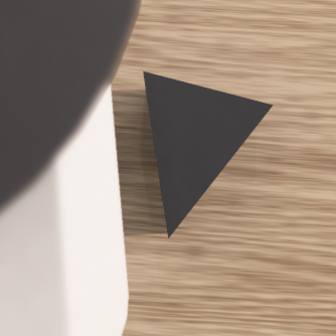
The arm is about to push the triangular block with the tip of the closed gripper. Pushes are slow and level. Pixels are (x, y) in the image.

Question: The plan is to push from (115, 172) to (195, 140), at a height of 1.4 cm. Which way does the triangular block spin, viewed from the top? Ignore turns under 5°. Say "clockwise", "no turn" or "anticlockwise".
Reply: no turn
